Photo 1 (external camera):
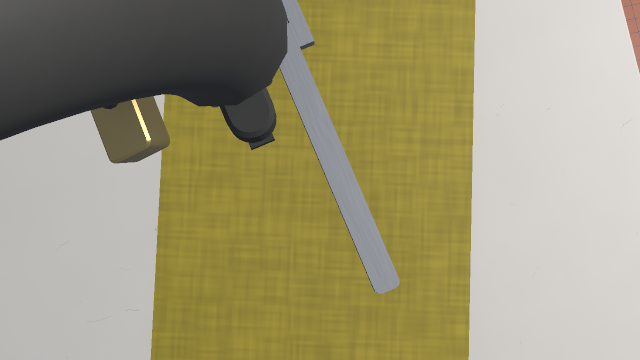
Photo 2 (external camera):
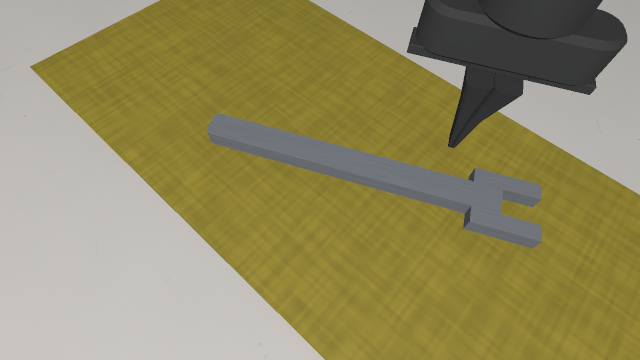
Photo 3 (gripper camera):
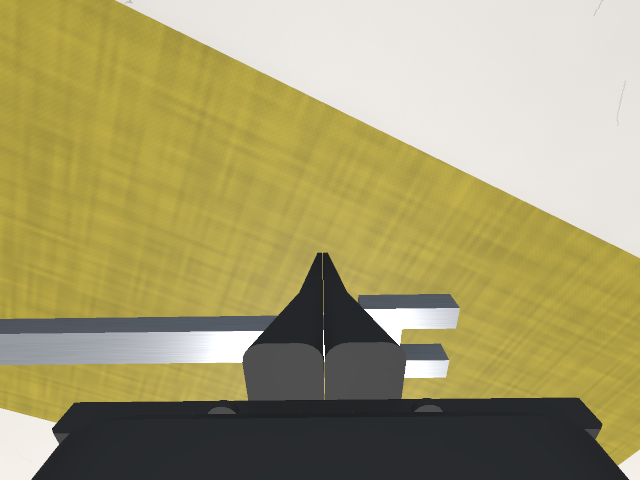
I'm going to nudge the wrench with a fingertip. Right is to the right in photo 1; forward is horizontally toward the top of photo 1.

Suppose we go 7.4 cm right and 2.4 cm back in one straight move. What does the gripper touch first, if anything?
The wrench
